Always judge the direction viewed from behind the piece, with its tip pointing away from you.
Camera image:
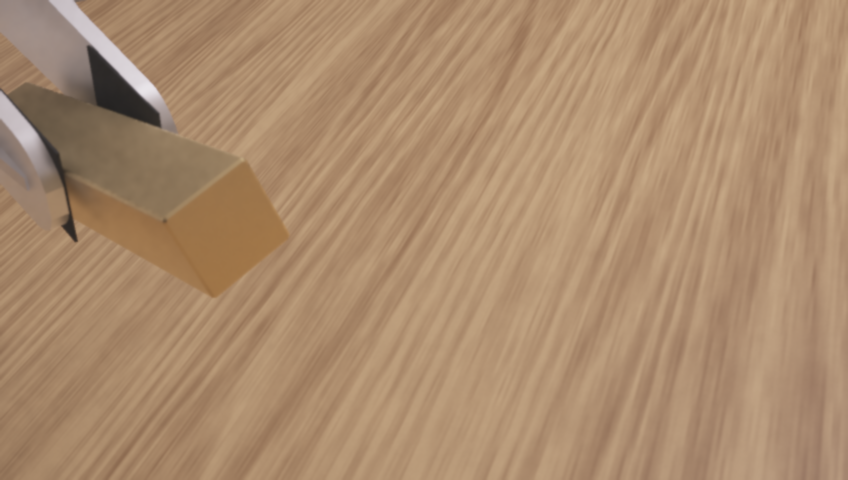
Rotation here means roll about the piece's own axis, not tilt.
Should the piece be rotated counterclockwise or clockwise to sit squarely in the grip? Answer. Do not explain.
counterclockwise
